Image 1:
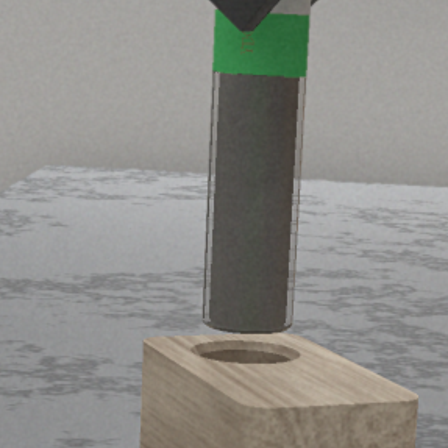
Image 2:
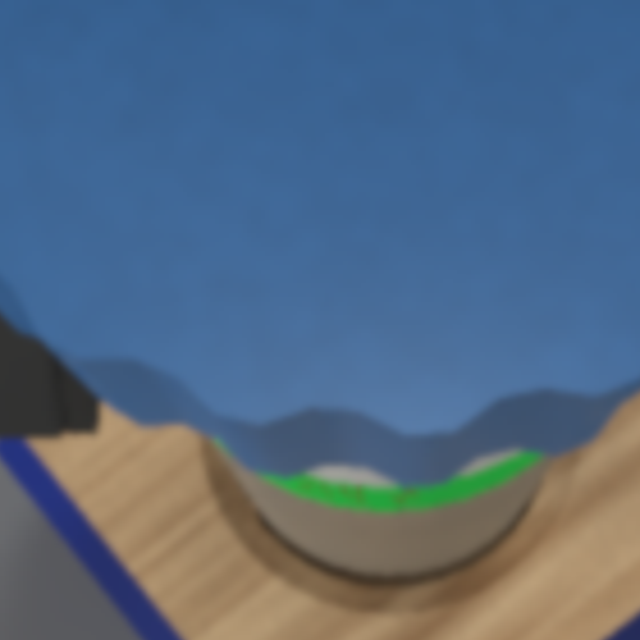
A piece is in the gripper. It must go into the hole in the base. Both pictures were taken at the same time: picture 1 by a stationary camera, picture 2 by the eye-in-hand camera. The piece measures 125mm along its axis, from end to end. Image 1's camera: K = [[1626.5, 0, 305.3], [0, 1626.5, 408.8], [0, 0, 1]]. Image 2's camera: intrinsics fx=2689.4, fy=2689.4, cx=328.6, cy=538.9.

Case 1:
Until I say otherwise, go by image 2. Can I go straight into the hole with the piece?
Yes. It's lined up and straight, so guide it straight in.
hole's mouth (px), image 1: (245, 351)
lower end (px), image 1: (247, 326)
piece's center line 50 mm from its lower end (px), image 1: (257, 124)
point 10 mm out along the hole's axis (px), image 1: (247, 312)
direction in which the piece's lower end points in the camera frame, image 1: [-0.06, 0.97, 0.24]
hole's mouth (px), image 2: (390, 422)
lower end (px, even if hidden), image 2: (390, 412)
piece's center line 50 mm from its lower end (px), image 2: (388, 306)
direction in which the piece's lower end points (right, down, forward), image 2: [0.02, 0.06, 1.00]
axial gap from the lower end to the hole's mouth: 6.6 mm
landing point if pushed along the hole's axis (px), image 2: (390, 422)
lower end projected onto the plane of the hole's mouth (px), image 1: (245, 351)
